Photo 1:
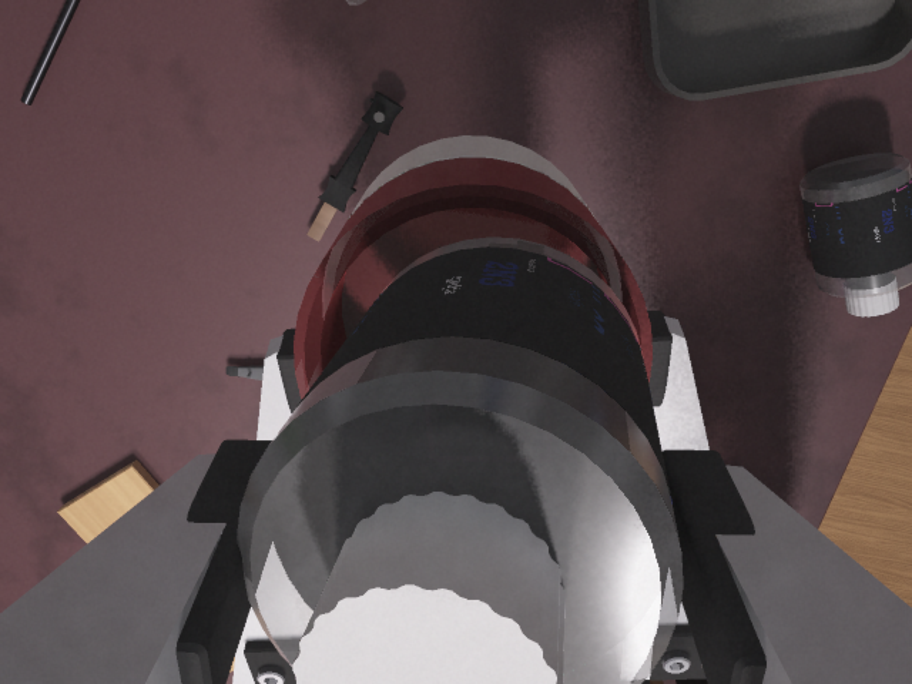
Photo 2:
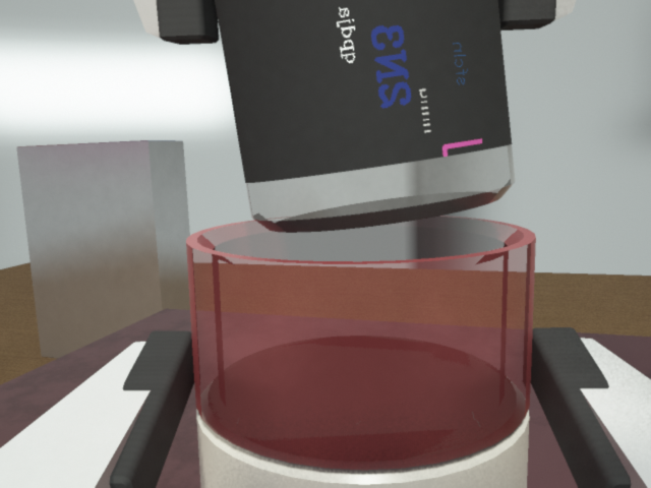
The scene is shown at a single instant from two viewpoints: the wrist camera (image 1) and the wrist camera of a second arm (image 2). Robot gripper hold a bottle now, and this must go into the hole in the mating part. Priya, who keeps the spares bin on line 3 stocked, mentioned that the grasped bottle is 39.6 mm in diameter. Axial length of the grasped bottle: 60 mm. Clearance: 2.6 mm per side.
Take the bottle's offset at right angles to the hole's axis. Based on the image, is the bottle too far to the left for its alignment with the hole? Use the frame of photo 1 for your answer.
No
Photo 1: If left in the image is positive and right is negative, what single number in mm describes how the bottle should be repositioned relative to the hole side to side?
+3.7 mm
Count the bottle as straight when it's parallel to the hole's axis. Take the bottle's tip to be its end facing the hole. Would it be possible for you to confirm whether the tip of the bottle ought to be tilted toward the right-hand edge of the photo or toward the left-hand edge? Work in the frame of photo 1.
It ought to be tilted toward the left-hand edge.
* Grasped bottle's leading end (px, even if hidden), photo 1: (499, 371)
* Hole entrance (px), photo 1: (472, 363)
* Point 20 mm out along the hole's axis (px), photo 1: (473, 427)
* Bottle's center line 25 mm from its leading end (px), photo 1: (479, 458)
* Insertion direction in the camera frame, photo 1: [0.01, -0.36, 0.93]
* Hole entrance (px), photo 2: (357, 231)
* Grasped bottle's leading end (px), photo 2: (381, 210)
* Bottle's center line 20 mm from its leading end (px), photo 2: (364, 77)
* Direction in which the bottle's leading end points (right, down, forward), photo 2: [0.15, 0.98, 0.15]
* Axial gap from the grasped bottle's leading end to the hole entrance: 0.33 cm
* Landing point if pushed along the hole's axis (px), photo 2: (381, 231)
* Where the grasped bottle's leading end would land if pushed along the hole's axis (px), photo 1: (498, 362)
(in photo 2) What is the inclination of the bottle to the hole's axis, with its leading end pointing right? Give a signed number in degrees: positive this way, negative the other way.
7.2
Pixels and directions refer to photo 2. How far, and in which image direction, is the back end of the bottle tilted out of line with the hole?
7.2° to the left
